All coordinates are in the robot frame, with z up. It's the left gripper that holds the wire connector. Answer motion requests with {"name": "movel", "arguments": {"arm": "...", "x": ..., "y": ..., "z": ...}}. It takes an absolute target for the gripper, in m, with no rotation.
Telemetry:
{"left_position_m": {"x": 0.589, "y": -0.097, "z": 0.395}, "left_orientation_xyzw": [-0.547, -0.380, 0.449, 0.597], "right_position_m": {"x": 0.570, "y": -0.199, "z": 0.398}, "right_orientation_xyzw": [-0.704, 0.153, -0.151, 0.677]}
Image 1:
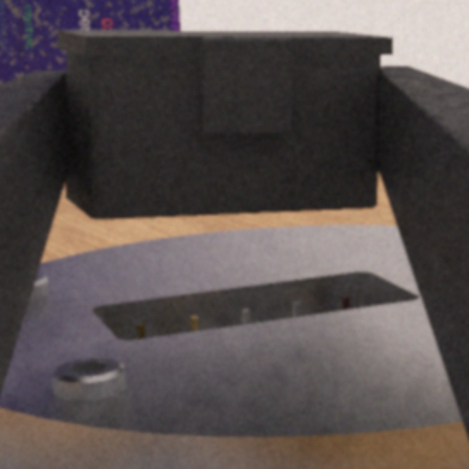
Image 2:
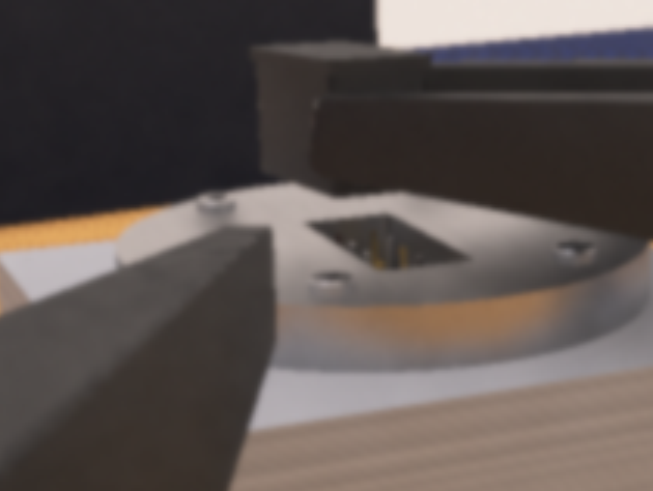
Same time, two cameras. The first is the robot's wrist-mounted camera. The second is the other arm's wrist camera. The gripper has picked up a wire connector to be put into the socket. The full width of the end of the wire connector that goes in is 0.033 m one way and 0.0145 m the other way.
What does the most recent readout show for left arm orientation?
[-0.547, -0.380, 0.449, 0.597]
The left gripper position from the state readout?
{"x": 0.589, "y": -0.097, "z": 0.395}
